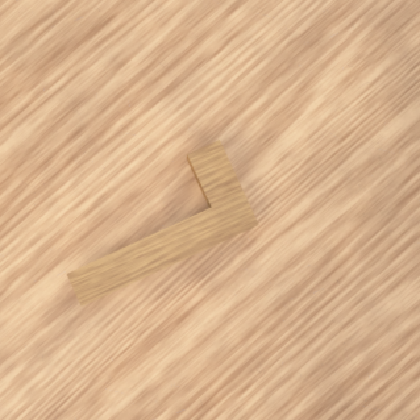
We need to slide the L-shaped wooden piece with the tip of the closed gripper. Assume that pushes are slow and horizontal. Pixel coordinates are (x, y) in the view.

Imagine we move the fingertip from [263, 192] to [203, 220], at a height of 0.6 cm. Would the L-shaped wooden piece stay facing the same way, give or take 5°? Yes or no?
Yes
